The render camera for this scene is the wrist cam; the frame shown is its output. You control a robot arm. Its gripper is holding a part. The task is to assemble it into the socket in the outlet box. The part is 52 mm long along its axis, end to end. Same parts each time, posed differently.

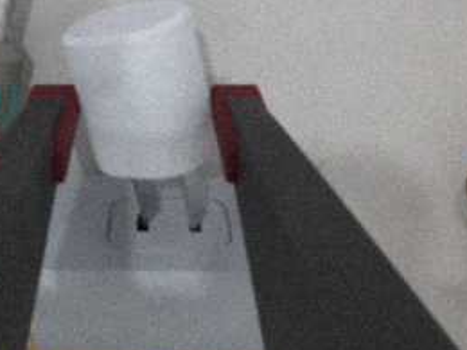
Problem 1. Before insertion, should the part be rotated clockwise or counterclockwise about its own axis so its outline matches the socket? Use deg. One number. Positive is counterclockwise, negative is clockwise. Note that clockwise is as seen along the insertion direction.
27
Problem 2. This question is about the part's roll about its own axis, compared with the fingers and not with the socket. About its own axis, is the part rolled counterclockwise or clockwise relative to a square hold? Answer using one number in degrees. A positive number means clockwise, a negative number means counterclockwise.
28

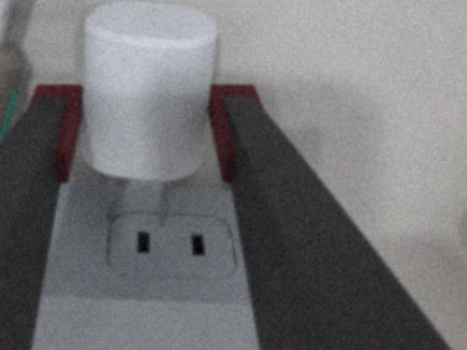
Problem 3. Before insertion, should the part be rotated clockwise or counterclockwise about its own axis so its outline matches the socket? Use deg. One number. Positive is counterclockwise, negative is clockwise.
5
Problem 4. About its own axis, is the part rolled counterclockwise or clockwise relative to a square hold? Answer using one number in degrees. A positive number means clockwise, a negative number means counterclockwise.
5

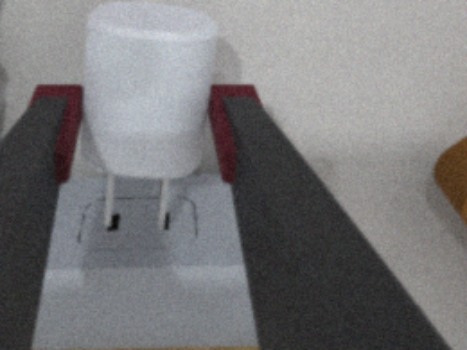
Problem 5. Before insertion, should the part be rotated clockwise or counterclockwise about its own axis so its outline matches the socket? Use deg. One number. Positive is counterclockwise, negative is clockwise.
-2
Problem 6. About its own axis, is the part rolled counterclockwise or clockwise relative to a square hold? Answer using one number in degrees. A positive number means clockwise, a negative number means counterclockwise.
0

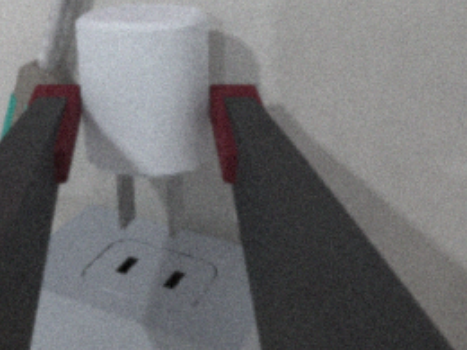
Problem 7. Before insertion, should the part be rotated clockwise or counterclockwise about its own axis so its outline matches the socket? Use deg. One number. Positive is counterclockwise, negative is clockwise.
-3
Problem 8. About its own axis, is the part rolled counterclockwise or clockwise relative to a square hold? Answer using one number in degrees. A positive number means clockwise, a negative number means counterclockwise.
24

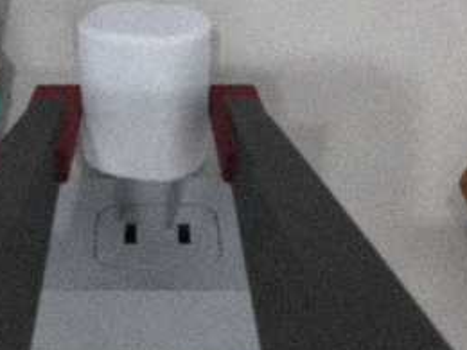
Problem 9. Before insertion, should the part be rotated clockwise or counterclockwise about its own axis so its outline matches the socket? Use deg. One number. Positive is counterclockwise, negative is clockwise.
16
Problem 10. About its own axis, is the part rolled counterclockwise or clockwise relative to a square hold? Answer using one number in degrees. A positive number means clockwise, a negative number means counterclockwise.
16

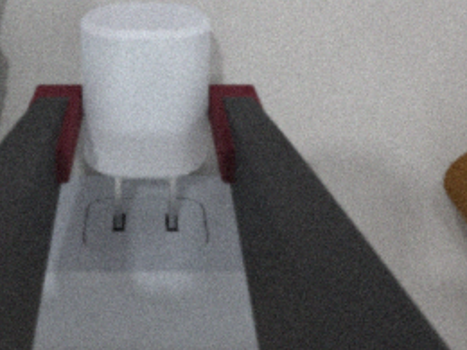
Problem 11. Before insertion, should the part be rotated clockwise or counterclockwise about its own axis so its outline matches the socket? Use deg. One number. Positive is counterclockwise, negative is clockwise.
0
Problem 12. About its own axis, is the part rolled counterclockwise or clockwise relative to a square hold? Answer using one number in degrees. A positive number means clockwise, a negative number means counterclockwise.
0

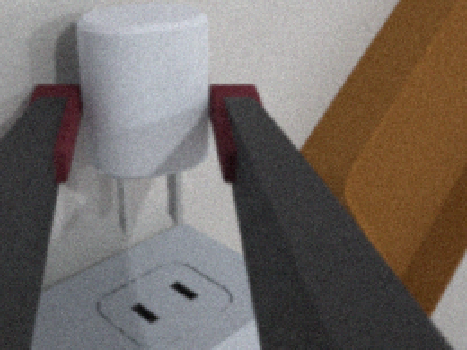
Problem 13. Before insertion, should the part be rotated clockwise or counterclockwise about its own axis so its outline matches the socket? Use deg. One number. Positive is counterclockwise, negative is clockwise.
22
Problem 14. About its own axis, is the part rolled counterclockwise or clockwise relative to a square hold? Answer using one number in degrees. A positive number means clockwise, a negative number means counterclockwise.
-18

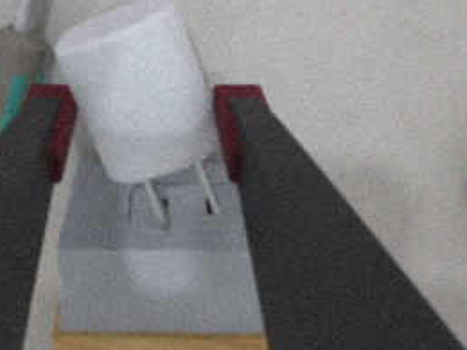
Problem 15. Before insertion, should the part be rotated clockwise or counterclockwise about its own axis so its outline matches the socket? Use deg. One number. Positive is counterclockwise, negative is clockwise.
-1
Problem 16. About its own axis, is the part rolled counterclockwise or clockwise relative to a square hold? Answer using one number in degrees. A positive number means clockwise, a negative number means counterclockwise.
0
